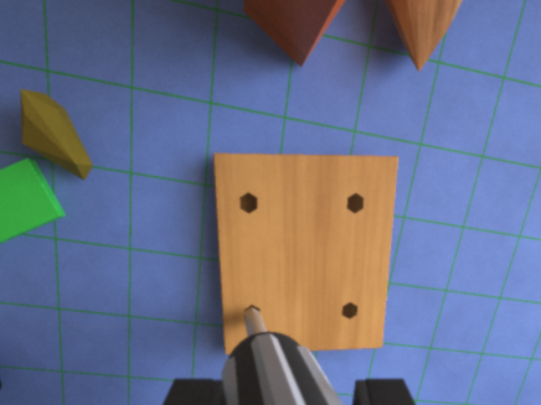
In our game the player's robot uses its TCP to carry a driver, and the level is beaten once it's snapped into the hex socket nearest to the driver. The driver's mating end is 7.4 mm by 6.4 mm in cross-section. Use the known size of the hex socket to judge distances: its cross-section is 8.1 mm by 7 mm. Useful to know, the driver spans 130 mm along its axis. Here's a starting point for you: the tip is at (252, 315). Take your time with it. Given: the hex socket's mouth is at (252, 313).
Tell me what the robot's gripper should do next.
It's lined up and straight, so slide it straight in.
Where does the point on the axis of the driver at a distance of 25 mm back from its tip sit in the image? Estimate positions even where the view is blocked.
(256, 330)
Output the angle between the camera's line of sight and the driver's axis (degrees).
13°
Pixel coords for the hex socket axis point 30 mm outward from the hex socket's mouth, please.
(256, 331)
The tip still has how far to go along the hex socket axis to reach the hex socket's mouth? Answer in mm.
Hard to tell from nearly end-on: probably 0 to 9 mm. A look from the side would help.
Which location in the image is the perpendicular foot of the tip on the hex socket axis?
(252, 315)
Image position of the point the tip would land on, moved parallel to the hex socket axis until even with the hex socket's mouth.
(251, 313)
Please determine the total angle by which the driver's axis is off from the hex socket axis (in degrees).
0°
